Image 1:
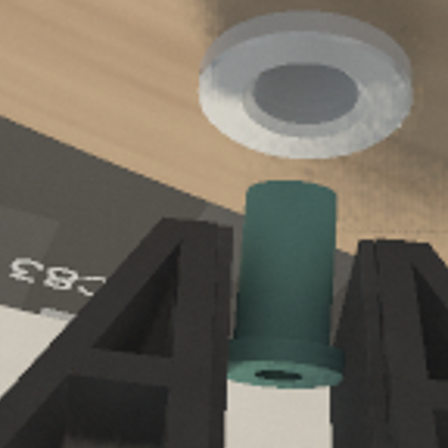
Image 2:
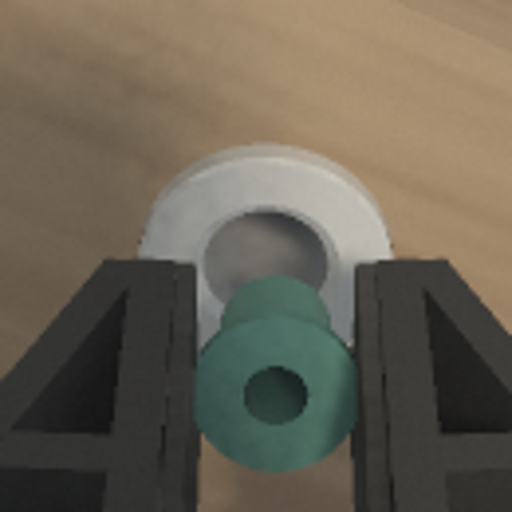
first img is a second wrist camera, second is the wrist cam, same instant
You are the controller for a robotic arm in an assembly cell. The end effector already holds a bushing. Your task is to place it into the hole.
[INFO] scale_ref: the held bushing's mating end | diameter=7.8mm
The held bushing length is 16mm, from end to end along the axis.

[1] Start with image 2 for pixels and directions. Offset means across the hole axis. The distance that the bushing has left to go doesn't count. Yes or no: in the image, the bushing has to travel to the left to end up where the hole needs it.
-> Yes
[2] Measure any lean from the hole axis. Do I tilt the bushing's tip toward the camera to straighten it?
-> Yes.
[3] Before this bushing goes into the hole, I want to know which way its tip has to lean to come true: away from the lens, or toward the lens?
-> Toward the lens
